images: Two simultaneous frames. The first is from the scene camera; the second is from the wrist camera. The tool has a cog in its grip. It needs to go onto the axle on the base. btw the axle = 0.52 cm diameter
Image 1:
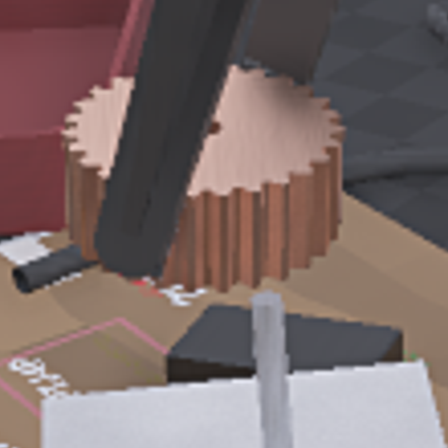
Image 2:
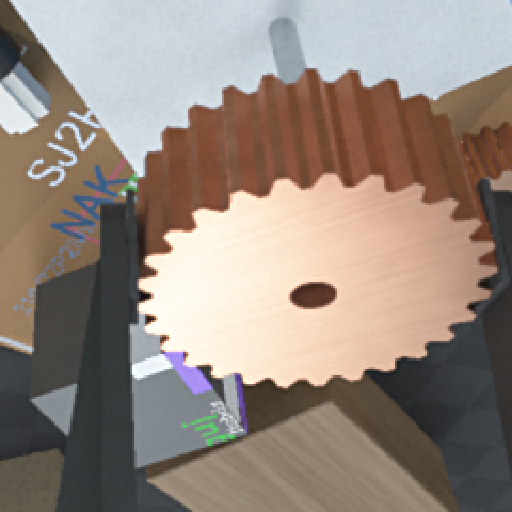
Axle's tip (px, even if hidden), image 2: (314, 156)
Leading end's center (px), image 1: (203, 220)
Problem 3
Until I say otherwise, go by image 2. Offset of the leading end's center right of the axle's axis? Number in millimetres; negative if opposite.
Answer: -3.6
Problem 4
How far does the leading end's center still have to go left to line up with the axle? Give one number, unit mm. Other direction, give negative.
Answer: -3.6
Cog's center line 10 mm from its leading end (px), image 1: (203, 167)
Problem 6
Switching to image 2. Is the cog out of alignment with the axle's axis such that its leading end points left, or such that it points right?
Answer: Right
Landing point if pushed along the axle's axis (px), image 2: (281, 120)
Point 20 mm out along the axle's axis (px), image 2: (338, 246)
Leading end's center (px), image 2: (298, 193)
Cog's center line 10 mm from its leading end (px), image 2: (306, 249)
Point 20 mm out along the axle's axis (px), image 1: (257, 191)
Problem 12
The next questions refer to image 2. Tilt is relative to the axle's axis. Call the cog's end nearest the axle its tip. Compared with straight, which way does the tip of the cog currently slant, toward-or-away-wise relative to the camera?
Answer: Toward the camera
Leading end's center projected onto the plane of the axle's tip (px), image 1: (211, 309)
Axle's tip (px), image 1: (266, 299)
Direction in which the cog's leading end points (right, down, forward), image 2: [-0.01, -0.77, 0.63]
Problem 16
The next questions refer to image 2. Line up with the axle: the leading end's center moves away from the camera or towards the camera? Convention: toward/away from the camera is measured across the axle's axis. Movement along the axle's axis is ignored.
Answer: Away
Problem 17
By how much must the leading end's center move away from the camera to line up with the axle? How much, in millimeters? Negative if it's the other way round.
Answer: 8.8
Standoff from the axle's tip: 16.6 mm
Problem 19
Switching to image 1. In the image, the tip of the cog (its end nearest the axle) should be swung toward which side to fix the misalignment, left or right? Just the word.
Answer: right
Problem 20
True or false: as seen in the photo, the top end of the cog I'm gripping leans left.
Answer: False
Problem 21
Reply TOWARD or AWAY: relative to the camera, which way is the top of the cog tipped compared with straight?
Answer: TOWARD
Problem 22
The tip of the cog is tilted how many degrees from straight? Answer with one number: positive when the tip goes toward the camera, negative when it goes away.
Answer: -4.4°
